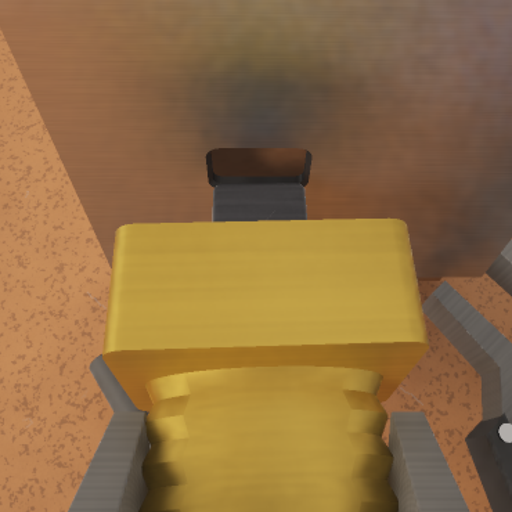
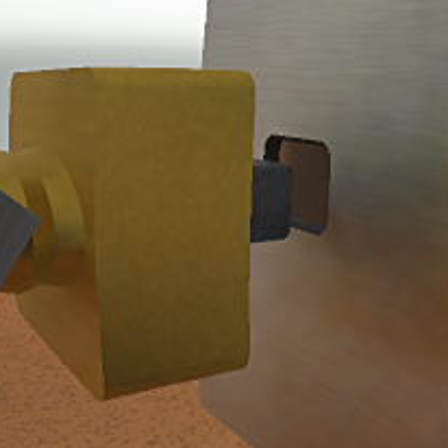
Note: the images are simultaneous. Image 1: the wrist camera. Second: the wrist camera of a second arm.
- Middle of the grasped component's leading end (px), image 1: (258, 198)
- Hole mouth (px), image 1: (258, 169)
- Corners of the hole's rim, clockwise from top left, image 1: (209, 150), (308, 151), (303, 187), (213, 187)
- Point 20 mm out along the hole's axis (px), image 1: (259, 252)
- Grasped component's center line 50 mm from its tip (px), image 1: (267, 447)
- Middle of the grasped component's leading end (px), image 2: (263, 195)
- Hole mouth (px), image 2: (293, 182)
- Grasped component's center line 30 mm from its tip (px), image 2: (98, 208)
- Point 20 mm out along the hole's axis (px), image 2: (190, 188)
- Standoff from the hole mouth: 6 mm
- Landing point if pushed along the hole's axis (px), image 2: (293, 193)
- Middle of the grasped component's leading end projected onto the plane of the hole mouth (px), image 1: (258, 174)
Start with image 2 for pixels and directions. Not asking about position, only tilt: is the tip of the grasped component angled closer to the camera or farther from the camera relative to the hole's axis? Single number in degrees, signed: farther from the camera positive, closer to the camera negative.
1
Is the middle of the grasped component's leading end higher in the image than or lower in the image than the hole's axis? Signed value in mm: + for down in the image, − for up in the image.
2
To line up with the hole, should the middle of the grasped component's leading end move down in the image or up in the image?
Up
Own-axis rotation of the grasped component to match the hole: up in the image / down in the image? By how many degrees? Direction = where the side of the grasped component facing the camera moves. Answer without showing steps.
0°
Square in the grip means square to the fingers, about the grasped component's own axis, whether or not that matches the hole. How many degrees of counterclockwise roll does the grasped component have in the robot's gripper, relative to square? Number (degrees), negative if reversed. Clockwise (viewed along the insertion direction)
-2
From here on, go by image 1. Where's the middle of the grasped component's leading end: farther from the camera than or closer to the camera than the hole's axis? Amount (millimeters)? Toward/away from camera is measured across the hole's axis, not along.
Farther, 2 mm
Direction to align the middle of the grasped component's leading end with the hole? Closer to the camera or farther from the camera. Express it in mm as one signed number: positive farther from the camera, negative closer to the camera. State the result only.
-2
